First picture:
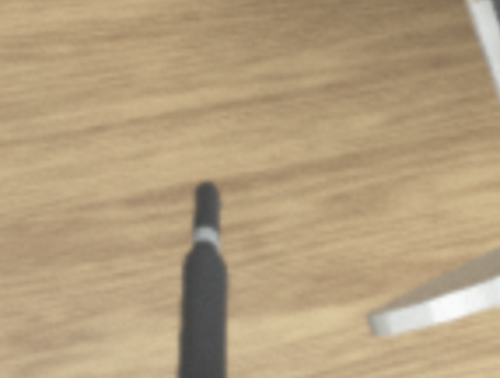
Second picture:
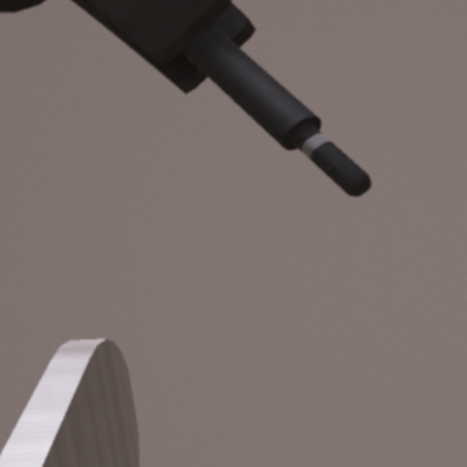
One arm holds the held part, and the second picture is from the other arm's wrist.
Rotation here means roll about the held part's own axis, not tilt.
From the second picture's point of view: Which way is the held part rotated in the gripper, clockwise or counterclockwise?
clockwise
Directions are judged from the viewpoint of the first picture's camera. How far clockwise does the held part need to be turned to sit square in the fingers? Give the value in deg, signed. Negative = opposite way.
15.2
